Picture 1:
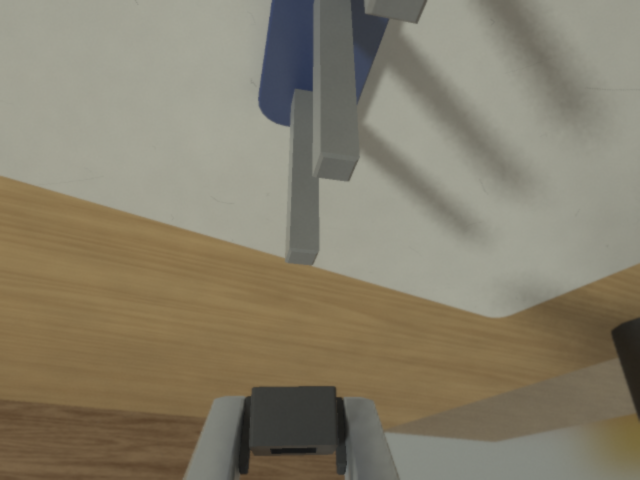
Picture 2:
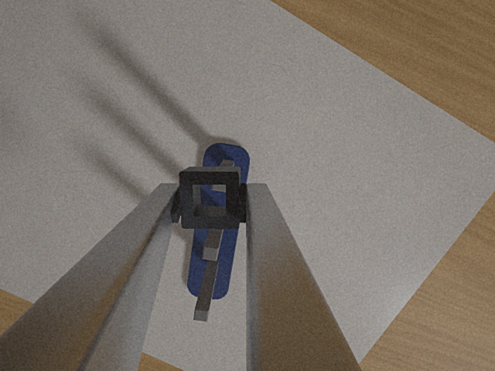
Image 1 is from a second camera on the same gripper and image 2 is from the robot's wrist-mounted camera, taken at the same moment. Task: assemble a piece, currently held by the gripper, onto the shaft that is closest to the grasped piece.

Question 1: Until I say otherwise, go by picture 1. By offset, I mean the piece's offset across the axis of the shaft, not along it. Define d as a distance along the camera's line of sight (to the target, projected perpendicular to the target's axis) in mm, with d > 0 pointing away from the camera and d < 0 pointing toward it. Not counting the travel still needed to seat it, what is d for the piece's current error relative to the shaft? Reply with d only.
4.5
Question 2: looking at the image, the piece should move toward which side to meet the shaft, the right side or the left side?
the right side
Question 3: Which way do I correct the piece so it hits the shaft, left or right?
right
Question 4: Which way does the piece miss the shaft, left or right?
left
